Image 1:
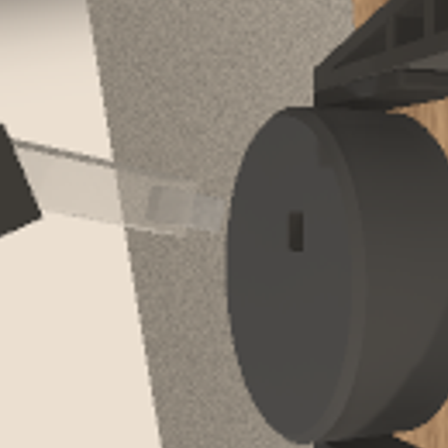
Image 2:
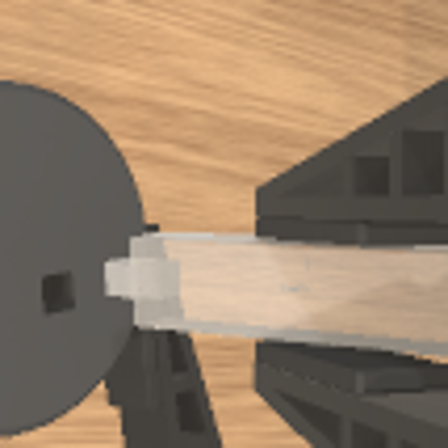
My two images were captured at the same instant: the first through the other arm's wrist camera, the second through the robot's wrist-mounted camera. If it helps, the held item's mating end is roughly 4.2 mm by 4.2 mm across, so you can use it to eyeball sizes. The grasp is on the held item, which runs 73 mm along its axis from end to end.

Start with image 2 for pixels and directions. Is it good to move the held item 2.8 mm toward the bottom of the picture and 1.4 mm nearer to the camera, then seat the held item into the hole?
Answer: No. Tilt the held item's rear end 11.5 degrees nearer to the camera, pivoting on its leading end. Then make that move, and slide it straight in.
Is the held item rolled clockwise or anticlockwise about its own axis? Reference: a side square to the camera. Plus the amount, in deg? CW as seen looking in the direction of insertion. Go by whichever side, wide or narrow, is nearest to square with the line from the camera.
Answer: Unclear from this view: somewhere between 6.0 degrees anticlockwise and 43.0 degrees anticlockwise. I'd look again from closer, or from another side.
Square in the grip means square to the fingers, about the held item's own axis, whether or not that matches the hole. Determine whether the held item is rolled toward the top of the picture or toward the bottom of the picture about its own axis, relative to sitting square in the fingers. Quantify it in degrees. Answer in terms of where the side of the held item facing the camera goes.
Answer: Can't tell exactly from this view: probably between 10.0 degrees up and 20.0 degrees down. A closer look or another angle would help.
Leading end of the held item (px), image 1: [216, 215]
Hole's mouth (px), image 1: [295, 231]
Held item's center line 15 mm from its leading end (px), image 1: [100, 191]
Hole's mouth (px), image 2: [58, 293]
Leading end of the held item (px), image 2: [116, 276]
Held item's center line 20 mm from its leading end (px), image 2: [248, 285]
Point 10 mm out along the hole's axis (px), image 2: [106, 297]
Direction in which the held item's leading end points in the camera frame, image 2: [-0.85, -0.01, 0.53]
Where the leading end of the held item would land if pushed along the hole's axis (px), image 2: [69, 272]
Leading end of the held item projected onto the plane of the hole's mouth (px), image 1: [288, 215]
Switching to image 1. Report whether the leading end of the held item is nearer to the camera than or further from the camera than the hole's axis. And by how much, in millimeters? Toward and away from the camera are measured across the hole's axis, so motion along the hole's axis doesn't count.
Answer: 2.3 mm further
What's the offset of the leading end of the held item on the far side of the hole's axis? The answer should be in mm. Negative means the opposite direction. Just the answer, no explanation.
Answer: 2.3
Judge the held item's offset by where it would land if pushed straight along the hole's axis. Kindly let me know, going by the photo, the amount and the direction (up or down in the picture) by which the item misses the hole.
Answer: Up, 2.1 mm
